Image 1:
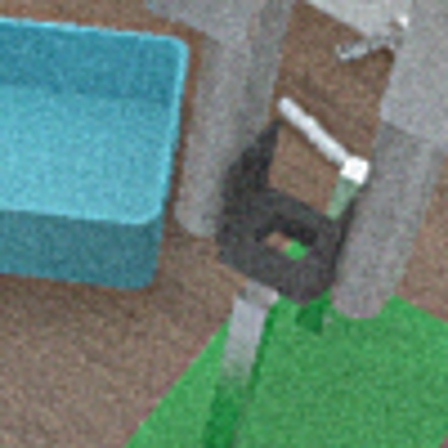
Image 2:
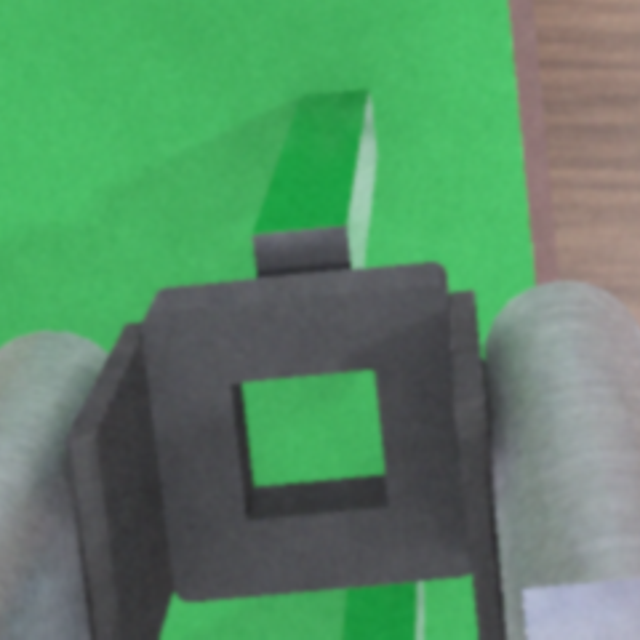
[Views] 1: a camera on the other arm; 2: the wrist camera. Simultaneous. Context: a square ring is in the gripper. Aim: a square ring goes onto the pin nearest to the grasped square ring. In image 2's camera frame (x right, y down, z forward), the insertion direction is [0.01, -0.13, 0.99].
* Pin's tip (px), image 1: (259, 294)
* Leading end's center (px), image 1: (283, 255)
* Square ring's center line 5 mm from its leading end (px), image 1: (287, 240)
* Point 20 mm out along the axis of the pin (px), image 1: (275, 234)
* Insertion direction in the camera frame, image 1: [-0.09, 0.53, 0.85]
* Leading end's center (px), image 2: (314, 414)
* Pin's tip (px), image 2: (304, 276)
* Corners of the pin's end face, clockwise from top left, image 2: (251, 234), (347, 225), (357, 318), (262, 327)
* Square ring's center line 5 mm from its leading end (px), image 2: (311, 437)
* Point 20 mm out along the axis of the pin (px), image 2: (286, 356)
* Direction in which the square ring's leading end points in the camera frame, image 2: [0.01, -0.13, 0.99]
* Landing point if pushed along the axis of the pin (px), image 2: (318, 393)
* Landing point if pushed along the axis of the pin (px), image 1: (280, 268)
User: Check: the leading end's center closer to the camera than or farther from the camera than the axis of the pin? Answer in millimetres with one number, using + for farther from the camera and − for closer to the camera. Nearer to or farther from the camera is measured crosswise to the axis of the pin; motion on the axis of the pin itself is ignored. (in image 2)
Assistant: 10
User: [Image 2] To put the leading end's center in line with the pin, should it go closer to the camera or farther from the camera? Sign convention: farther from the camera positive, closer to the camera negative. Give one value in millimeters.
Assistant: -10
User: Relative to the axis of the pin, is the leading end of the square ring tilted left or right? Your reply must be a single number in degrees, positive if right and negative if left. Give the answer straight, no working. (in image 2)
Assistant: 0
